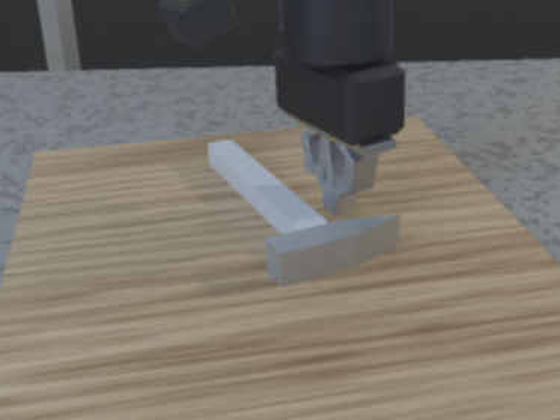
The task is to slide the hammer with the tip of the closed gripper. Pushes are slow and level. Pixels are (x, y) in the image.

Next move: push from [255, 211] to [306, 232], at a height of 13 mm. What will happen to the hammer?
It slides, and turns clockwise by about 20° (seen from above).
